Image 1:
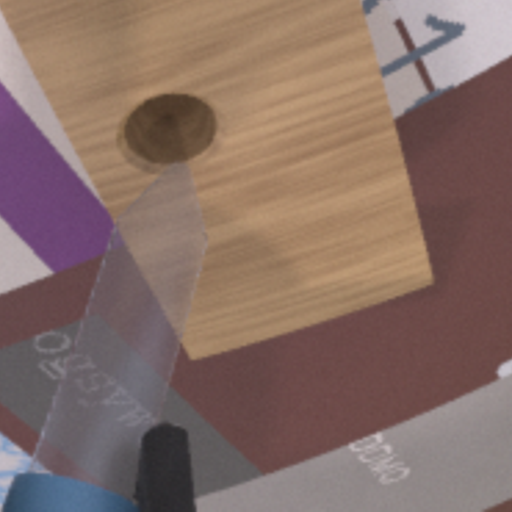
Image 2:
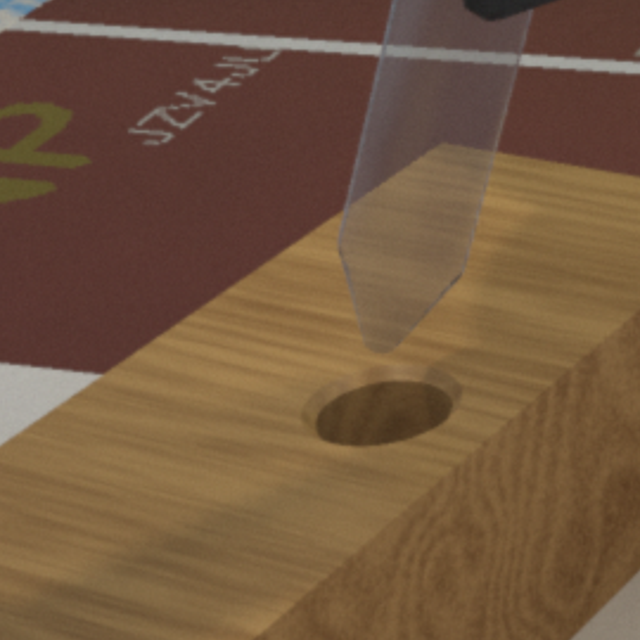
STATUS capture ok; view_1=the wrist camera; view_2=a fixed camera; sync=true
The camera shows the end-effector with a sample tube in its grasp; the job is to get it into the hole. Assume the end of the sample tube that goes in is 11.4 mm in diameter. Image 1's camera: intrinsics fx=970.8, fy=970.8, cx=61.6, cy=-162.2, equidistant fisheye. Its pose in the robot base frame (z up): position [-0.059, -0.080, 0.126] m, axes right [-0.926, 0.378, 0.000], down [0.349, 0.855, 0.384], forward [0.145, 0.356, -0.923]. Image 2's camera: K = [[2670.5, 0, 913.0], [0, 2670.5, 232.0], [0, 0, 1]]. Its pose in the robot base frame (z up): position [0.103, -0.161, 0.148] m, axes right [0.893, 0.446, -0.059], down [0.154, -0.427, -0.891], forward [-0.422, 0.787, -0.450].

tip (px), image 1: x=180, y=169
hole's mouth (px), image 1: x=171, y=135
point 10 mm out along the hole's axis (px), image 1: x=179, y=186
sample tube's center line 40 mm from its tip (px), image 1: x=92, y=452
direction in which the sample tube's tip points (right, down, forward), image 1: [0.30, -0.55, 0.78]
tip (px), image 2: x=379, y=344
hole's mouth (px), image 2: x=382, y=404
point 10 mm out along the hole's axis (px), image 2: x=365, y=308
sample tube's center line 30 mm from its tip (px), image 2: x=448, y=66
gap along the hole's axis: 5.6 mm
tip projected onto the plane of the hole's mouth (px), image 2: x=388, y=397
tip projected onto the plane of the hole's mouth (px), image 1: x=176, y=141
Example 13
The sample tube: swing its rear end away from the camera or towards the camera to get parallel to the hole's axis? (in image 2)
away
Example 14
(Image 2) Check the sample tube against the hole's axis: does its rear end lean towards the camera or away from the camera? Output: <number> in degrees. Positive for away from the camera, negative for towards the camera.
-11
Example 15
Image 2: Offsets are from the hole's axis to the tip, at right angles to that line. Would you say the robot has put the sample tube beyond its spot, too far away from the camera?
Yes
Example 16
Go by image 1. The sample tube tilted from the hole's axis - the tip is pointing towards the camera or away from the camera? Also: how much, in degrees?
towards, 9°
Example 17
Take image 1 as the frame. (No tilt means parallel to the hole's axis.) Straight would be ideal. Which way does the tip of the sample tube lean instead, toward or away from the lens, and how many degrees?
Toward the lens, 9°
